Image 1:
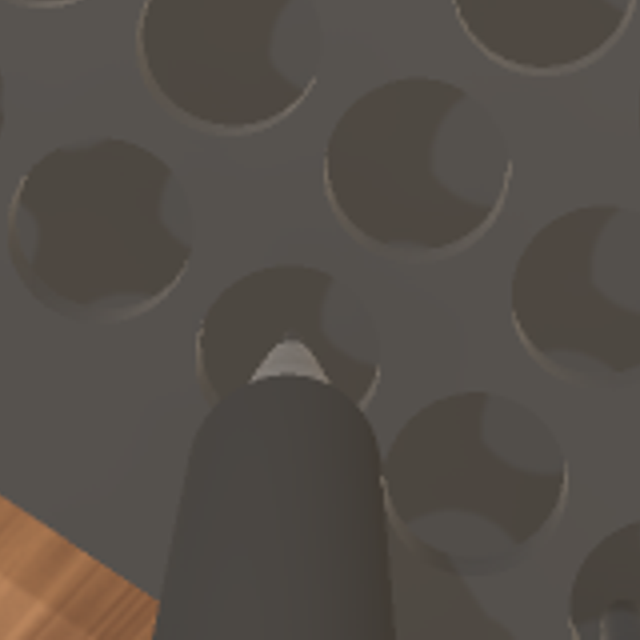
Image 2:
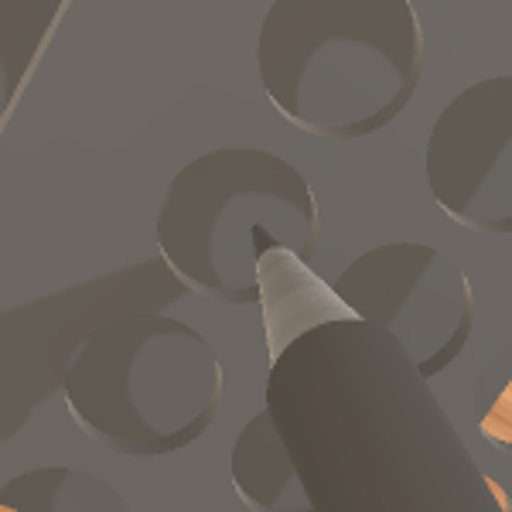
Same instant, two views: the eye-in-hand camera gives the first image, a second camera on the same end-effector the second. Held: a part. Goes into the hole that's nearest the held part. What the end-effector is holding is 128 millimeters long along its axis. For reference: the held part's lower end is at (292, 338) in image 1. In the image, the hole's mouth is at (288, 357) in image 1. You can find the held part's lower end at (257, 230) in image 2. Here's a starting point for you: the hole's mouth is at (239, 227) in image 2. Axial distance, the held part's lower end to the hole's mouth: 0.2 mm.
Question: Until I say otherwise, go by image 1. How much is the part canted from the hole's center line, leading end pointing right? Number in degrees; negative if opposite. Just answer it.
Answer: -3
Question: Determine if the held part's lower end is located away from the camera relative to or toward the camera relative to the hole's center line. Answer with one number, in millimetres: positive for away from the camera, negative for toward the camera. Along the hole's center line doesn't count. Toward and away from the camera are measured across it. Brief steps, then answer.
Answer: Image 1: leading end at (292, 338), hole at (288, 357)
Image 2: leading end at (257, 230), hole at (239, 227)
Let g be the gap along the axis, d the offset away from image 1's camera, and s the offset to the right in image 1
s ≈ 0.0 mm
In image 1 it looks -1.5 mm out along the axis: 0.36 g + 0.93 d = -1.5
In image 2 it looks 0.8 mm out along the axis: 0.39 g - 0.46 d + 0.8 s = 0.8
Solving: g = 0.1 mm, d = -1.7 mm
Final answer: -1.7
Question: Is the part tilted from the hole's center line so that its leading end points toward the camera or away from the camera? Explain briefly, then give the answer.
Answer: Leading end at (292, 338)
30 mm back along its center line: (284, 475)
If it were straight, that would be at (252, 507)
The difference has a component of 37.3 px toward the camera
At about 15.37 px/mm, that's 37.3 / 15.37 = 2.4 mm
Its back end leans asin(2.4 / 30) = 5° that way, so its leading end points away from the camera
Final answer: Away
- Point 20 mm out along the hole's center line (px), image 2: (275, 317)
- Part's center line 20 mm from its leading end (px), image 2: (311, 332)
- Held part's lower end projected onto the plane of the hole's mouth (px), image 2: (257, 229)
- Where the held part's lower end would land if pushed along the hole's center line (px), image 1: (292, 337)
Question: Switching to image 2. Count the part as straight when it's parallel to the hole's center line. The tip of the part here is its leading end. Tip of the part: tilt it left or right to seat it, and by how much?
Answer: Right by 3°
